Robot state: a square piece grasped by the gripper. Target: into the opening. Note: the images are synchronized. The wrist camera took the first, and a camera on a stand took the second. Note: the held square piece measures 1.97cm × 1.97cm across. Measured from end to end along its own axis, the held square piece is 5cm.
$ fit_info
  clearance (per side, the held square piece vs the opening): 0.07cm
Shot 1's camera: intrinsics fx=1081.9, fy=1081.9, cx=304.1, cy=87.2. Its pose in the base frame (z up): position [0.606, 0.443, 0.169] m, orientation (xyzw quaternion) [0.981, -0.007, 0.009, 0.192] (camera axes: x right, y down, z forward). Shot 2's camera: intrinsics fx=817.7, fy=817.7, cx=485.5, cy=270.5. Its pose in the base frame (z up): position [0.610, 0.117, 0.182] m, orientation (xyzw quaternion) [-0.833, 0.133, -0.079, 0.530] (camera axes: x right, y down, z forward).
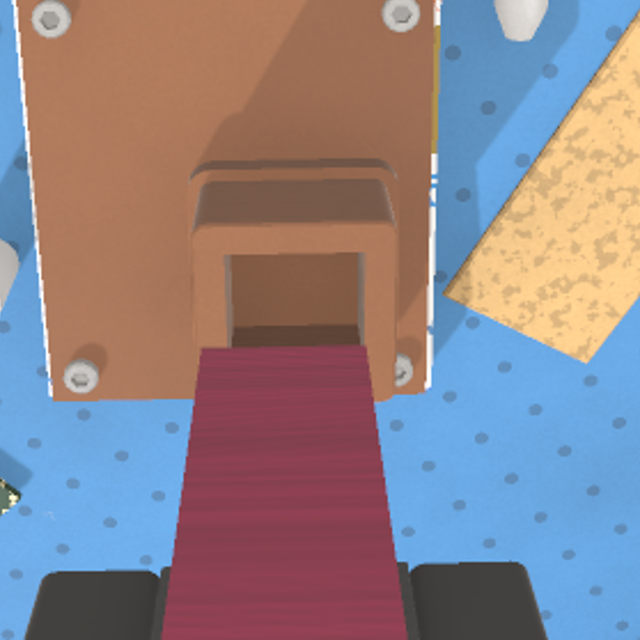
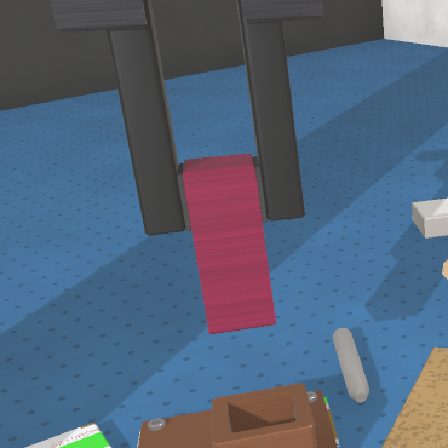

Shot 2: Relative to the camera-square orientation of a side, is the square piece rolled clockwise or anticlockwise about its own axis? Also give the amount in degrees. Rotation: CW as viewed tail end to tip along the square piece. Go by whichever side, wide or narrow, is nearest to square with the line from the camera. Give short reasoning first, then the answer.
Across its tip, its midline runs from (211, 322) to (272, 313)
Square to the camera, that would run from (211, 323) to (272, 313)
So it's rolled about 1° clockwise
Answer: Clockwise, 1 degree
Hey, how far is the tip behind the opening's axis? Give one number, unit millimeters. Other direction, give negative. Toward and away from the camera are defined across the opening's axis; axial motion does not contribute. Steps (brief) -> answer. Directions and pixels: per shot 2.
Shot 2: tip at (242, 318), opening at (261, 411)
Shot 1: tip at (285, 414), opening at (295, 316)
Let g be the gap along the axis, d the offset away from shot 2's camera, and s the offset to the right in shot 2
s ≈ -1.5 mm
In shot 2 it looks 29.6 mm out along the axis: 0.88 g + 0.48 d = 29.6
In shot 1 it looks 11.7 mm out along the axis: 0.49 g - 0.87 d - 0.01 s = 11.7
Solving: g = 31.3 mm, d = 4.2 mm
Answer: 4.2
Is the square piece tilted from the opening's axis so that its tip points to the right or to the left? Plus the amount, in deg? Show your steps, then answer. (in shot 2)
Tip at (242, 318)
30 mm back along its center line: (228, 227)
If it were straight, that would be at (228, 227)
The difference has a component of 0.0 px to the right
At about 3.47 px/mm, that's 0.0 / 3.47 = 0.0 mm
Its tail end leans asin(0.0 / 30) = 0° that way
Answer: 0 degrees
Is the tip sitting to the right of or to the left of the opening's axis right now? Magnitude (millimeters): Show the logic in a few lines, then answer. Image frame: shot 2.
Tip at (242, 318), opening at (261, 411)
Gap along the axis ≈ 31.4 mm
Pushed straight in, it lands at (255, 406)
Its miss has a component of 4.9 px to the left
Scale that way ≈ 3.21 px/mm
Offset = 4.9 / 3.21 = 1.5 mm
Answer: Left, 1.5 mm
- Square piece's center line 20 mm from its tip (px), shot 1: (285, 525)
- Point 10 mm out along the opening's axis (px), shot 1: (296, 351)
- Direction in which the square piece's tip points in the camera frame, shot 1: [-0.02, -0.29, 0.96]
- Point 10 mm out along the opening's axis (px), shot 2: (257, 383)
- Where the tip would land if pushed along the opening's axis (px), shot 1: (284, 293)
